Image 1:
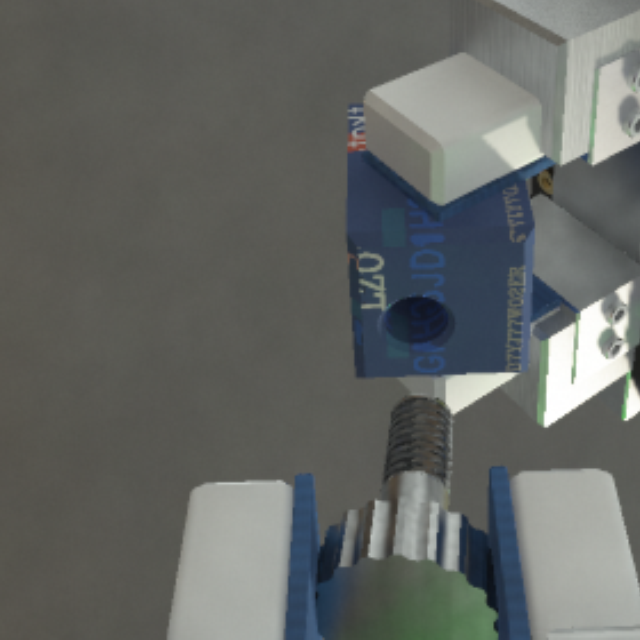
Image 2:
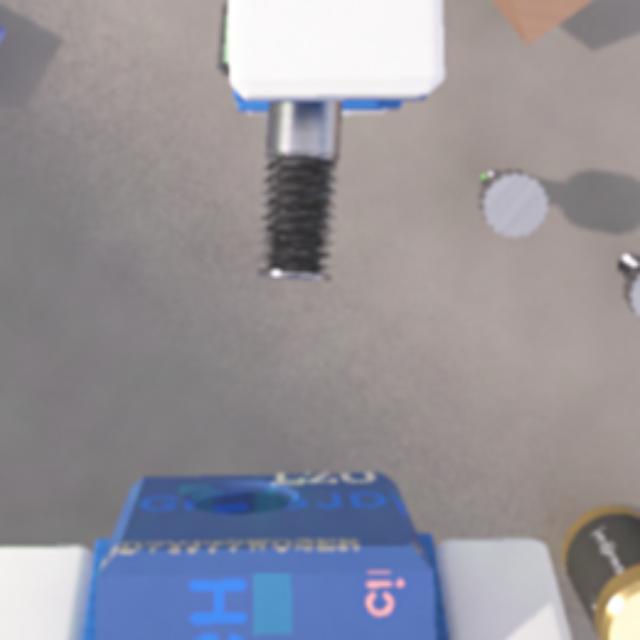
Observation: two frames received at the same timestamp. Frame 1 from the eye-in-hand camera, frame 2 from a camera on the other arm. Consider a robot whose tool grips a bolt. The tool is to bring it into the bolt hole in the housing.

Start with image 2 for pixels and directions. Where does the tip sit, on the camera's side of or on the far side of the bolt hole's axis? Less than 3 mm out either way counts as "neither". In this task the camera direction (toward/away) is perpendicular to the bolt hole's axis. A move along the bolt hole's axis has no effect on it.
neither
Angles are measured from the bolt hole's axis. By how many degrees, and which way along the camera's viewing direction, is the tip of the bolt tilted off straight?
7° toward the camera
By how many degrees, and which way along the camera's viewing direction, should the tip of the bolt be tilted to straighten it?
7° away from the camera
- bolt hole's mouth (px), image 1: [416, 325]
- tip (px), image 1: [422, 416]
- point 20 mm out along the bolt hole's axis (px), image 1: [423, 439]
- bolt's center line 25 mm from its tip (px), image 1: [405, 595]
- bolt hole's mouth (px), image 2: [241, 496]
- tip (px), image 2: [294, 278]
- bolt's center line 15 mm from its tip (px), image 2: [303, 132]
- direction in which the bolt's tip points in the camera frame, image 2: [-0.07, 0.97, -0.23]
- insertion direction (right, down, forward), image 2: [0.01, 0.99, -0.11]
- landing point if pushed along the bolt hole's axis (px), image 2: [297, 495]
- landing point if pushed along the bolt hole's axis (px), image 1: [414, 296]
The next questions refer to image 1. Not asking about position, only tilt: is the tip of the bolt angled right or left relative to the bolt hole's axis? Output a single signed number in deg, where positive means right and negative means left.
6
